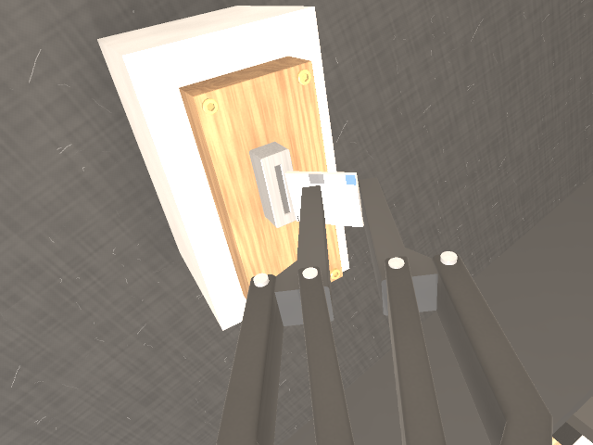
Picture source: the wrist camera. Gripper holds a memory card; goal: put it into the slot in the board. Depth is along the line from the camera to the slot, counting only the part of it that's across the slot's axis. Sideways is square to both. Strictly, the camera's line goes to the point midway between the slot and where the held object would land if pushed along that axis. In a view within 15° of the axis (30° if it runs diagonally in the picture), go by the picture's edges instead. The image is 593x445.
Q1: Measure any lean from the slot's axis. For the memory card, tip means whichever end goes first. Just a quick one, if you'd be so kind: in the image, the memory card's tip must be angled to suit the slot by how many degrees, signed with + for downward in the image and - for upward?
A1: -29°
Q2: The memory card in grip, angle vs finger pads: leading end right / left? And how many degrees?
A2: left, 62°
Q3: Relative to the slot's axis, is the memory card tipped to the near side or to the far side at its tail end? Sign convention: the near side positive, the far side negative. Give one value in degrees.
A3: -19
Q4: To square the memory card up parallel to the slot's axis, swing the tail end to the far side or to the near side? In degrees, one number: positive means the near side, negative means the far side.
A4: 19
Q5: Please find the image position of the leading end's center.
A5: (291,196)
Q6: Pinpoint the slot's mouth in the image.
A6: (283,190)
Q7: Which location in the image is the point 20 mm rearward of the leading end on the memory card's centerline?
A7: (332,199)
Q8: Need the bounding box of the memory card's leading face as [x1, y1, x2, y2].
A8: [284, 171, 298, 221]
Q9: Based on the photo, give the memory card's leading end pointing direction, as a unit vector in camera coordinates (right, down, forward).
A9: [-0.86, -0.08, 0.51]
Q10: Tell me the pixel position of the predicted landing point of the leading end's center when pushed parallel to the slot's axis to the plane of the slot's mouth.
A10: (283,190)
